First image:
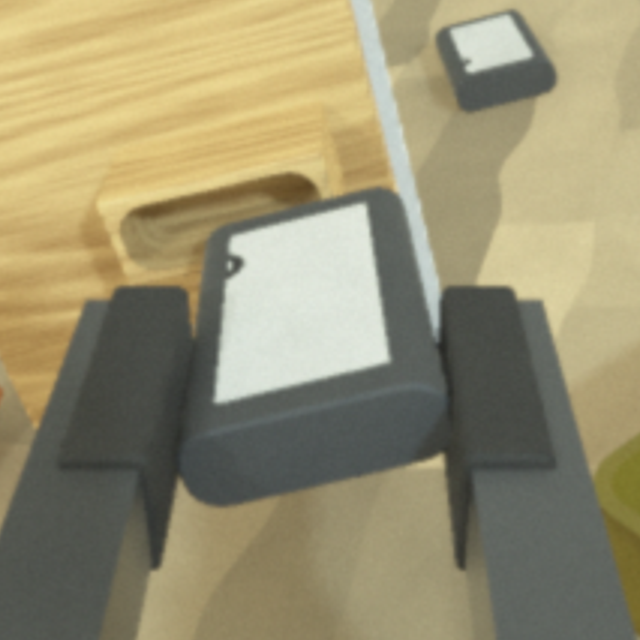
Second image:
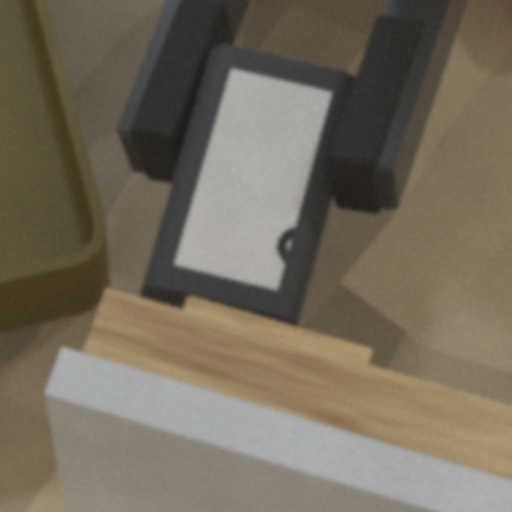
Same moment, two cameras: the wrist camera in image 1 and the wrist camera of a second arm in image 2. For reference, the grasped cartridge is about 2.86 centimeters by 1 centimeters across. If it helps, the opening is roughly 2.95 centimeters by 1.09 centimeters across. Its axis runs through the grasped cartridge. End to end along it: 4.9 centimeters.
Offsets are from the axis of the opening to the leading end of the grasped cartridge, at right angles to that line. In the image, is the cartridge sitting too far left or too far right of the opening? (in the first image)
Right

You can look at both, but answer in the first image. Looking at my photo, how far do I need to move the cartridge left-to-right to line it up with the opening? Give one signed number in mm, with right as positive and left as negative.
-12.1 mm

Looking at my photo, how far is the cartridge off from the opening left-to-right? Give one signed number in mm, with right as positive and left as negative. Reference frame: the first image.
+12.1 mm

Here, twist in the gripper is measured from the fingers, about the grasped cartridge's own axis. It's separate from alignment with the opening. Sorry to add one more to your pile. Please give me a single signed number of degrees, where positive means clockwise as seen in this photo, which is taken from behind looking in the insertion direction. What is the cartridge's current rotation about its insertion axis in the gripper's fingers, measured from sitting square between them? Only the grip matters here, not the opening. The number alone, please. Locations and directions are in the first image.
-14

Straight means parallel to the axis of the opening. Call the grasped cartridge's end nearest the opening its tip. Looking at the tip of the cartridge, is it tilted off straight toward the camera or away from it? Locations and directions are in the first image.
Away

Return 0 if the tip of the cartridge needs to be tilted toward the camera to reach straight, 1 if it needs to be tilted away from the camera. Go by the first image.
0

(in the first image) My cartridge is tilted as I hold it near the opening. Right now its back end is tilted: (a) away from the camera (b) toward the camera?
b

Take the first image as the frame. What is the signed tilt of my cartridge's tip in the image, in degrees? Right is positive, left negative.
-2°

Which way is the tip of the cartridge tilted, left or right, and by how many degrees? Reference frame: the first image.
Left, 2 degrees
